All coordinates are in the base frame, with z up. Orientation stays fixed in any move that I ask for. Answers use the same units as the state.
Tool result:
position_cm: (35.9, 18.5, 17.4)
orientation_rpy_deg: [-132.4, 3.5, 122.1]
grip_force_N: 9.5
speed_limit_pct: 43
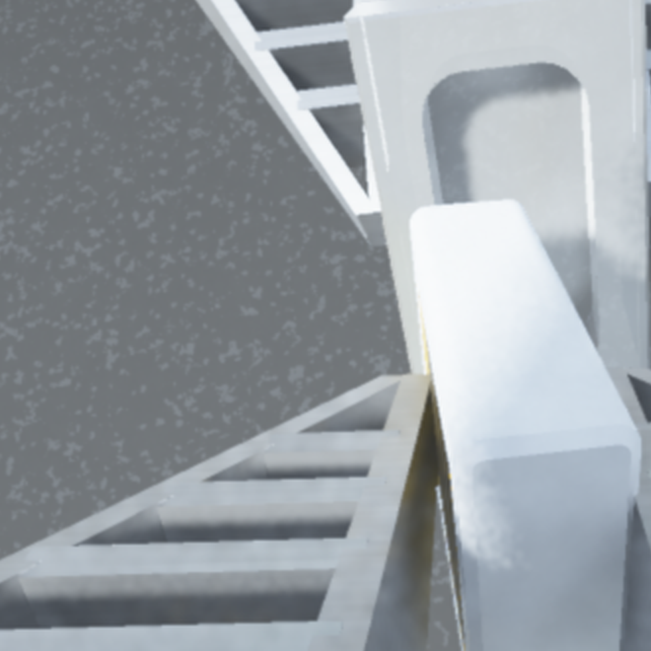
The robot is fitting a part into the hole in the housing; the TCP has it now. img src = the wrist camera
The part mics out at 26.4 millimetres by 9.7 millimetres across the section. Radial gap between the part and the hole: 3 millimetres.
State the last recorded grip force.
9.5 N
